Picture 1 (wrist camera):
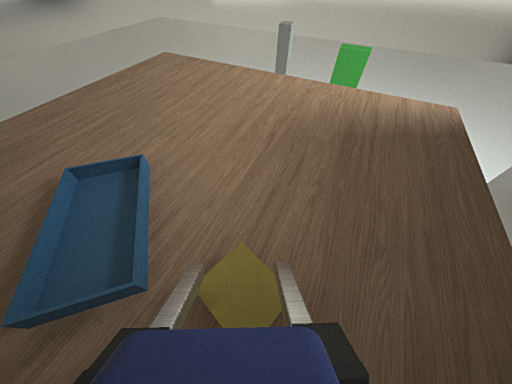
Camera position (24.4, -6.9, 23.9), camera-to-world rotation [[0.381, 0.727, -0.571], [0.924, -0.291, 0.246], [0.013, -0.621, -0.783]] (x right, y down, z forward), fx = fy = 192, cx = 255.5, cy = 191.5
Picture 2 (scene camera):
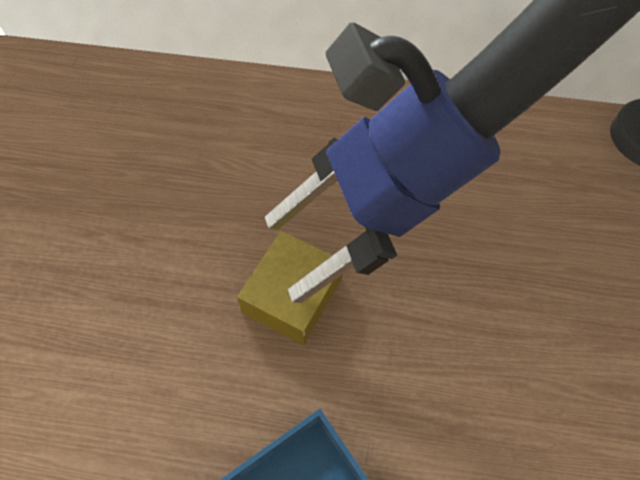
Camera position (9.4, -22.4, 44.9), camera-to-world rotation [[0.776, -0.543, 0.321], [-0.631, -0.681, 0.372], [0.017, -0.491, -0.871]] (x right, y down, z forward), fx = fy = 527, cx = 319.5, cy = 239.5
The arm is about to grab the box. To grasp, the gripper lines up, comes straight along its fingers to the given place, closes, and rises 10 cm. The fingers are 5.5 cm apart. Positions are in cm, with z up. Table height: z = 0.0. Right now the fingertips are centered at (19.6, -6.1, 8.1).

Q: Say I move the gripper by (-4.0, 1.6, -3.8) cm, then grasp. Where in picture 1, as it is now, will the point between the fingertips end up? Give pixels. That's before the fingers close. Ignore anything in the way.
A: (242, 238)

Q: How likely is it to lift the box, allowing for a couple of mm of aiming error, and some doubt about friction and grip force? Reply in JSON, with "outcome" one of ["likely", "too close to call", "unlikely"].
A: {"outcome": "unlikely"}
